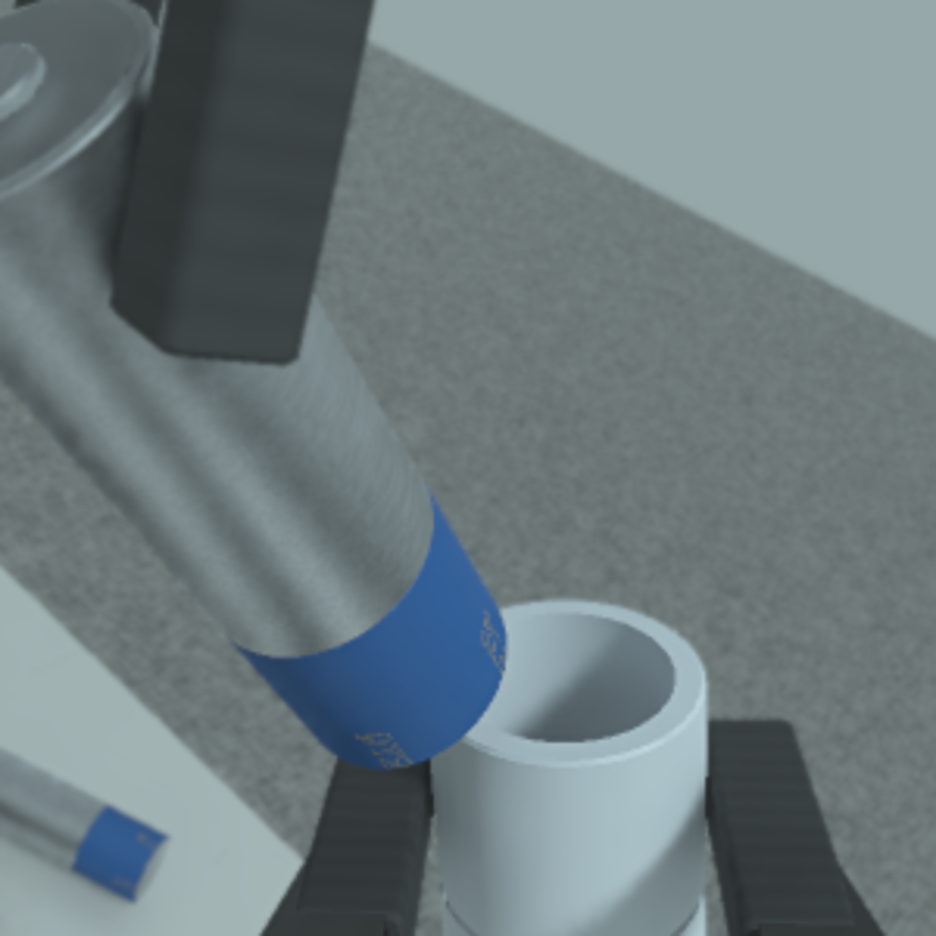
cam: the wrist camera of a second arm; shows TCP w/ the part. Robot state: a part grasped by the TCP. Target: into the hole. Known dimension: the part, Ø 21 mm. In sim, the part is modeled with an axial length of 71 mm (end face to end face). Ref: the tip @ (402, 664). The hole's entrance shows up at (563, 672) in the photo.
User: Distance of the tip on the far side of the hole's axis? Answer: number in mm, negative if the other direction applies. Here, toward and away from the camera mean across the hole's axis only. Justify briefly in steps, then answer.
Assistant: Tip at (402, 664), hole at (563, 672)
Gap along the axis ≈ 7.3 mm
Pushed straight in, it lands at (408, 728)
Its miss has a component of 47.5 px towards the camera
Scale that way ≈ 6.08 px/mm
Offset = 47.5 / 6.08 = 7.8 mm
=> -7.8
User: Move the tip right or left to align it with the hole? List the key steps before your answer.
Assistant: Tip at (402, 664), hole at (563, 672)
Gap along the axis ≈ 7.3 mm
Pushed straight in, it lands at (408, 728)
Its miss has a component of 158.3 px left
Scale that way ≈ 10.08 px/mm
Offset = 158.3 / 10.08 = 15.7 mm
=> right
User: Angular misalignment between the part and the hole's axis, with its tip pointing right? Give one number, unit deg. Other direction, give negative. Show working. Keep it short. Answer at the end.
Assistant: Tip at (402, 664)
50 mm back along its center line: (152, 317)
If it were straight, that would be at (360, 145)
The difference has a component of 182.6 px left
At about 13.11 px/mm, that's 182.6 / 13.11 = 13.9 mm
Its rear end leans asin(13.9 / 50) = 16° that way, so its tip points right
=> 16
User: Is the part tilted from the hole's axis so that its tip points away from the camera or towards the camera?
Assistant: away
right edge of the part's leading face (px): (508, 642)
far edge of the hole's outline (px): (554, 613)
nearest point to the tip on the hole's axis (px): (561, 611)
